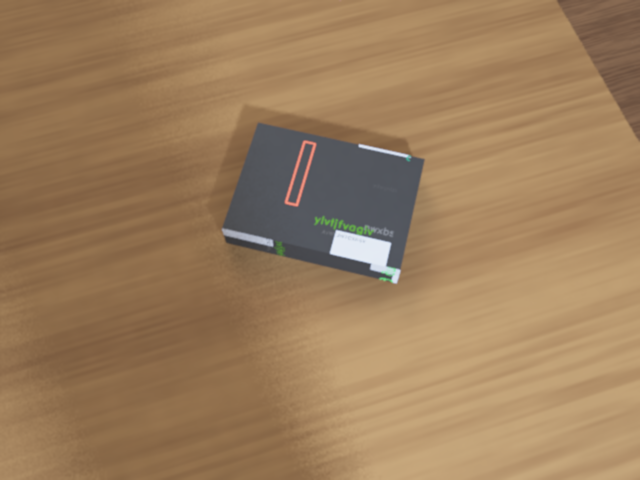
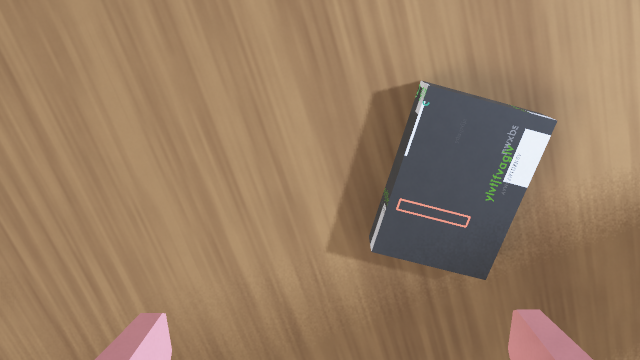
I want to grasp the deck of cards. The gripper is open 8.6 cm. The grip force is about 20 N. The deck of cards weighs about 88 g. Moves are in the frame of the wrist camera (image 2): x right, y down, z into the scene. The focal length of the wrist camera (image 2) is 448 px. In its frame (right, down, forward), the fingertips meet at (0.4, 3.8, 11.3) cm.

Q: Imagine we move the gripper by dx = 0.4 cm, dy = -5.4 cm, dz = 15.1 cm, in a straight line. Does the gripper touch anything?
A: Yes

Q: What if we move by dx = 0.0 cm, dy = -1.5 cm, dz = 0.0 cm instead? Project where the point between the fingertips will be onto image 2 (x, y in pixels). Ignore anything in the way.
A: (338, 272)

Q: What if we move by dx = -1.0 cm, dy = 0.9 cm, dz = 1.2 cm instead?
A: (298, 350)

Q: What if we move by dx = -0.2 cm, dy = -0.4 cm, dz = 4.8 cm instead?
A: (325, 274)
